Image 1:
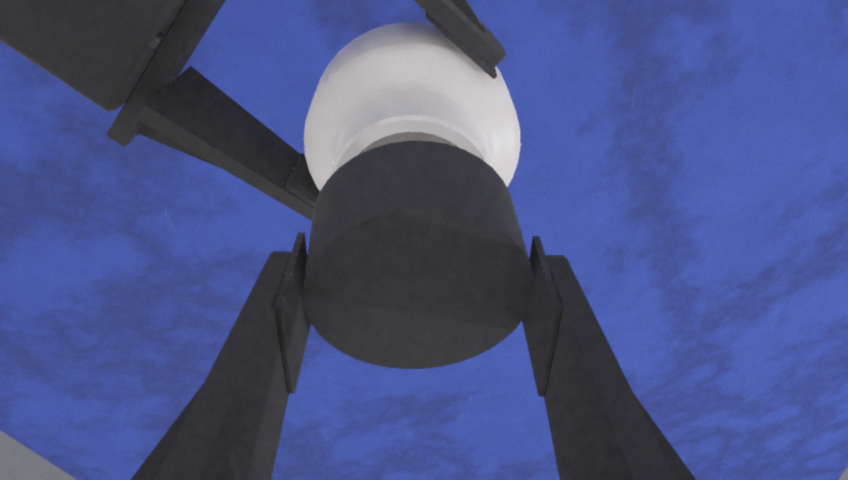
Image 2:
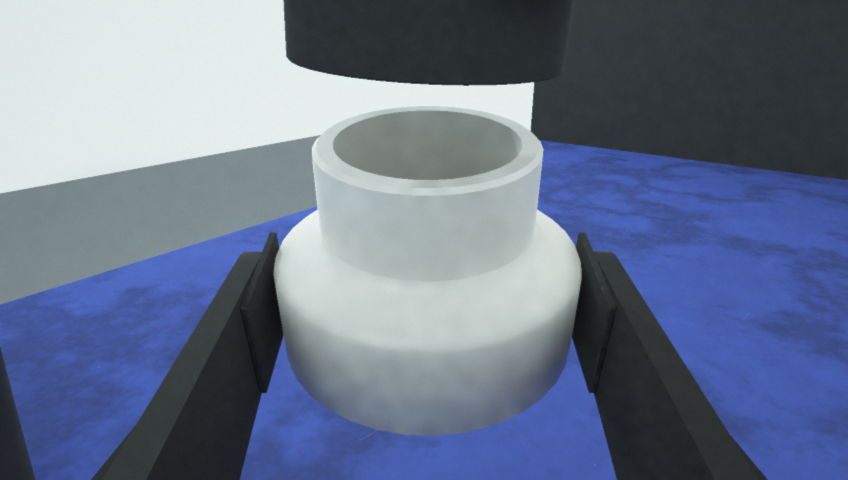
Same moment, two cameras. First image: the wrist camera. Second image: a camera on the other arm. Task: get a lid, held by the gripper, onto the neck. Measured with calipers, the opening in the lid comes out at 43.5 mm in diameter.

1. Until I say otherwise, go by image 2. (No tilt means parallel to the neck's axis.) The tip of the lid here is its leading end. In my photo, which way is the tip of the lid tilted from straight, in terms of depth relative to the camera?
Toward the camera
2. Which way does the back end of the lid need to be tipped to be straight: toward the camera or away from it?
The back end needs to be tipped toward the camera.
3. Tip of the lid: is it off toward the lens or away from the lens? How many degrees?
Toward the lens, 6°
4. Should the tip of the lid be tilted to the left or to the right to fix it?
The tip should be tilted to the right.
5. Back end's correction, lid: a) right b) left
b
